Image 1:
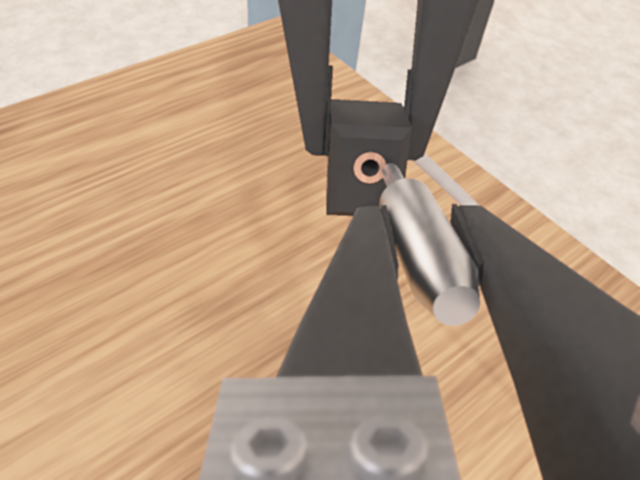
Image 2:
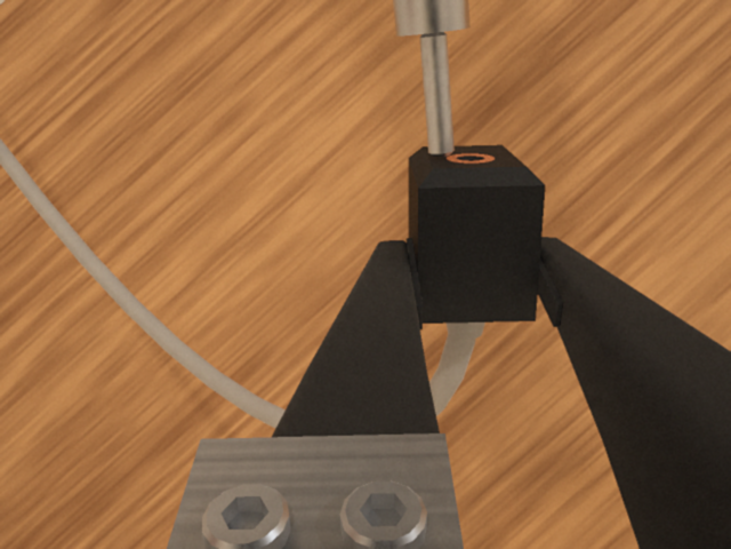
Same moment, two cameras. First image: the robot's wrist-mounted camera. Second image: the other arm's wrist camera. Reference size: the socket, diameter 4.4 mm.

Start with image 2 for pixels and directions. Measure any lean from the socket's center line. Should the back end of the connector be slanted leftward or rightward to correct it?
It should be slanted rightward.
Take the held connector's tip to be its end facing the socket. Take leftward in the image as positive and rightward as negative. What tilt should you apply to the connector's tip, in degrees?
5°
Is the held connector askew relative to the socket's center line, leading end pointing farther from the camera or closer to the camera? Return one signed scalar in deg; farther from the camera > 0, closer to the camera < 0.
1
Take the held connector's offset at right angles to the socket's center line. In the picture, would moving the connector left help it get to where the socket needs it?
No
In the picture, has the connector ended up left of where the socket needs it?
Yes
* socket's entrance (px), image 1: (370, 167)
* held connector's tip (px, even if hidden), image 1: (389, 170)
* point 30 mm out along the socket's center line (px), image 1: (380, 227)
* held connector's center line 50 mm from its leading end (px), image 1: (448, 289)
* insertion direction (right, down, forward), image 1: [0.01, -0.47, 0.88]
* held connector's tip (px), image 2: (441, 154)
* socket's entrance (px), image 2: (470, 158)
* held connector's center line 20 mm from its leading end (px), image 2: (431, 16)
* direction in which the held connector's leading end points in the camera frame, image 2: [0.11, 0.93, 0.36]
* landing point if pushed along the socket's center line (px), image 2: (441, 158)
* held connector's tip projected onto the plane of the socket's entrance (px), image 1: (389, 169)
